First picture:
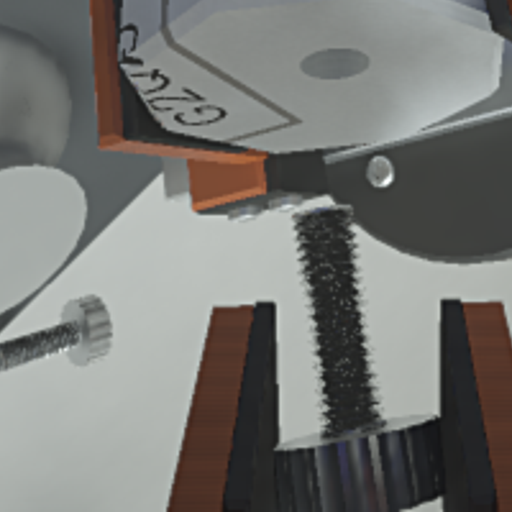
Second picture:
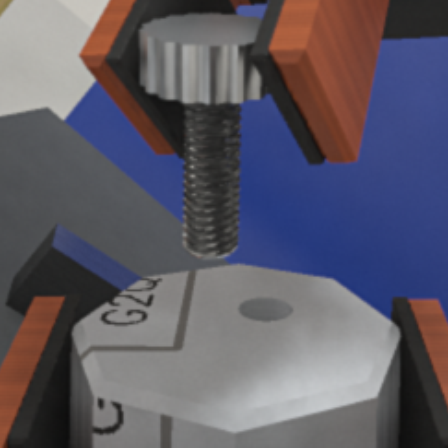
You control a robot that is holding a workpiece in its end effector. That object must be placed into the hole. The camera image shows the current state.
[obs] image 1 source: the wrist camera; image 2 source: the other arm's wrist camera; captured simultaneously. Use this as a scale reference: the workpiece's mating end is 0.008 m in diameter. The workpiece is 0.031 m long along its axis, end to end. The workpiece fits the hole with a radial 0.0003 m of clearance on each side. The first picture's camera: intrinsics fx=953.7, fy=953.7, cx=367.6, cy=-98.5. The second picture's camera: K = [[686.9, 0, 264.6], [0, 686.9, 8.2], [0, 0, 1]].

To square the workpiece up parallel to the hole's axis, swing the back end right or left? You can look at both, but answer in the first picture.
Left

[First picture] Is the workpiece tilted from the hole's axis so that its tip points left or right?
Left
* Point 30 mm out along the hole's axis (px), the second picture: (269, 116)
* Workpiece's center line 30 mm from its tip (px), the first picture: (362, 492)
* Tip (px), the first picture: (321, 210)
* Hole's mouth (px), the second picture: (265, 309)
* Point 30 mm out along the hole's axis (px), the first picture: (354, 333)
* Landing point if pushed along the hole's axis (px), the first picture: (315, 108)
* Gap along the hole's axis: 13.3 mm
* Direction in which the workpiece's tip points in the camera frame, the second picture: [-0.03, 0.98, 0.20]

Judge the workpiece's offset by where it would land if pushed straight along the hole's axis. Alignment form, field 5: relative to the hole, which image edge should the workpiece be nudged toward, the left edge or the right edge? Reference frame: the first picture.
Right edge

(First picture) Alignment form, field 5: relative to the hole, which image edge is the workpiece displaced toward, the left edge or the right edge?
Left edge
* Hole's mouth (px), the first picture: (335, 64)
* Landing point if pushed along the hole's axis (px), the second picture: (209, 340)

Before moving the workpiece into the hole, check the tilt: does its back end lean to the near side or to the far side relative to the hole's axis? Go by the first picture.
Far side

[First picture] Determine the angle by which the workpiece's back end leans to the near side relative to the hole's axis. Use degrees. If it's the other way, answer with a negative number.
-10
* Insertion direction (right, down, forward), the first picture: [-0.08, -0.82, 0.57]

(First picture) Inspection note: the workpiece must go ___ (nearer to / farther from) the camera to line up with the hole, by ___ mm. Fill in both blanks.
Nearer to, 12.8 mm

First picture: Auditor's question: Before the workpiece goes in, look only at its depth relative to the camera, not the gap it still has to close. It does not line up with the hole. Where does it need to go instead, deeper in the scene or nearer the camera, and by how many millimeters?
Nearer the camera, 12.8 mm
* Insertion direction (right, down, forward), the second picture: [-0.02, 1.00, 0.00]
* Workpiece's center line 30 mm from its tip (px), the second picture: (213, 37)
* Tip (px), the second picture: (210, 245)

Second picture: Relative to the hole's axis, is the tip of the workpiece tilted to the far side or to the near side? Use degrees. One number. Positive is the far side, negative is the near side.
11

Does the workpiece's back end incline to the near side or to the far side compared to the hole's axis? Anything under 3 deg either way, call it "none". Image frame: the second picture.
Near side
